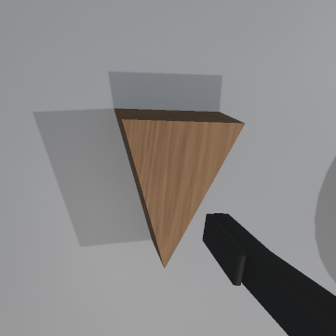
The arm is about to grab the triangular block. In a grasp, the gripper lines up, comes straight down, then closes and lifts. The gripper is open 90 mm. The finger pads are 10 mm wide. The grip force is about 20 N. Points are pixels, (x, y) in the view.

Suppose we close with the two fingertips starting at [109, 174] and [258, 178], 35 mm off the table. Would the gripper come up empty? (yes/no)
yes
